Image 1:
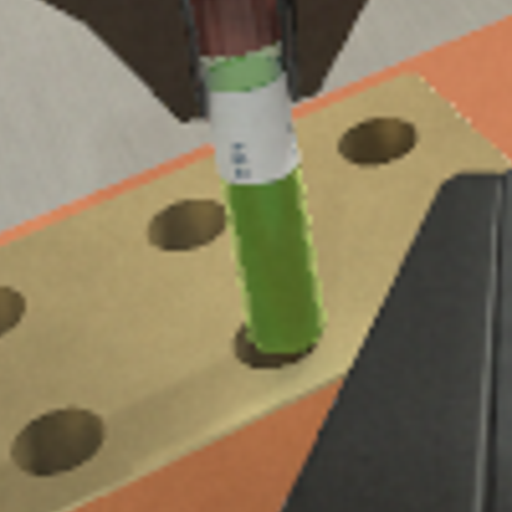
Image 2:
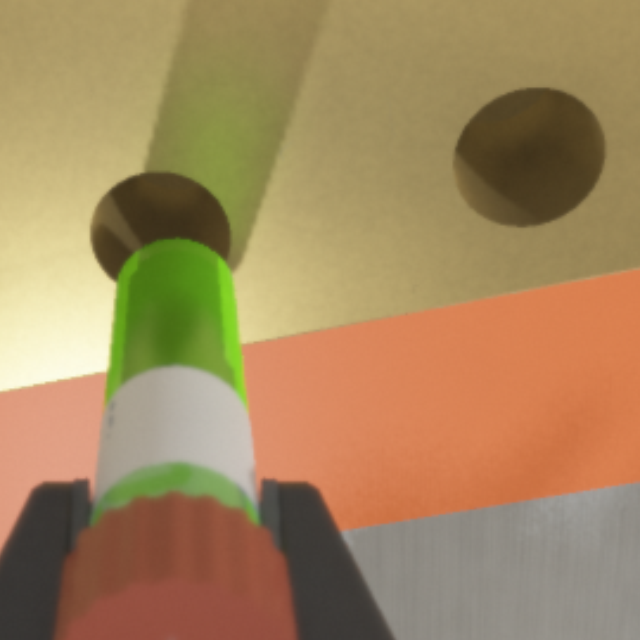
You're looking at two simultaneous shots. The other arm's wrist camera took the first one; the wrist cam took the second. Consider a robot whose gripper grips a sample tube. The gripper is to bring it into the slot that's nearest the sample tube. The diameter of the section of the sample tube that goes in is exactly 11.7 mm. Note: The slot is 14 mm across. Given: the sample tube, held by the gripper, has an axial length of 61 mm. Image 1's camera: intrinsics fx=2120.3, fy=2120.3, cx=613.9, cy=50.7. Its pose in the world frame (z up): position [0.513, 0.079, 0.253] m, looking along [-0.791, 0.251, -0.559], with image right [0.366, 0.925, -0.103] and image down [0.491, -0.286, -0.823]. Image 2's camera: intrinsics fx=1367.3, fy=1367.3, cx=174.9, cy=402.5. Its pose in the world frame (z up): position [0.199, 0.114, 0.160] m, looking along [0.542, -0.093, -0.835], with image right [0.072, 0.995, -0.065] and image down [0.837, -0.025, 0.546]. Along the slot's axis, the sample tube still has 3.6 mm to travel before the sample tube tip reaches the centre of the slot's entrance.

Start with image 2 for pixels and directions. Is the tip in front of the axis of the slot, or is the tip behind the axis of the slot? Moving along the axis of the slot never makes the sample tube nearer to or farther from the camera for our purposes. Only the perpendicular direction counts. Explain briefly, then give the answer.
Image 2: tip at (175, 292), slot at (160, 237)
Image 1: tip at (288, 334), slot at (277, 338)
Let g be the gap along the axis, d the offset away from image 2's camera, and s the offset to the right in image 2
s ≈ 2.3 mm
In image 2 it looks 5.0 mm out along the axis: 0.45 g + 0.89 d - 0.02 s = 5.0
In image 1 it looks 0.1 mm out along the axis: 0.77 g - 0.63 d - 0.08 s = 0.1
Solving: g = 3.5 mm, d = 3.9 mm
Answer: behind
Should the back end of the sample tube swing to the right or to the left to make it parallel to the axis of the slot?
left
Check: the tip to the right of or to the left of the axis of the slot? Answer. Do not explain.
right
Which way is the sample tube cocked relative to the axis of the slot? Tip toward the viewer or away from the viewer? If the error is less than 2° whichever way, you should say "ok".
away
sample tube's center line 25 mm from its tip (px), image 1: (263, 192)
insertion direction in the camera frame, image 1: [0.10, 0.82, 0.56]
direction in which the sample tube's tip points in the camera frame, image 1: [0.08, 0.89, 0.45]
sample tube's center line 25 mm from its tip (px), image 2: (175, 407)
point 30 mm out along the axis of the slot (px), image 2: (132, 404)
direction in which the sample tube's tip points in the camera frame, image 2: [0.00, -0.45, 0.89]
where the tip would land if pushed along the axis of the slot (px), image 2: (177, 274)
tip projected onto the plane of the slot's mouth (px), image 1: (292, 351)
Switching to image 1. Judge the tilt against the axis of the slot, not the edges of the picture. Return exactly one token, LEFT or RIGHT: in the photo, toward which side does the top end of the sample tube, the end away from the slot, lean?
RIGHT
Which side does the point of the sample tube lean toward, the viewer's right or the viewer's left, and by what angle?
The viewer's left, 4°
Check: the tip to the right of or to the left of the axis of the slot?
right
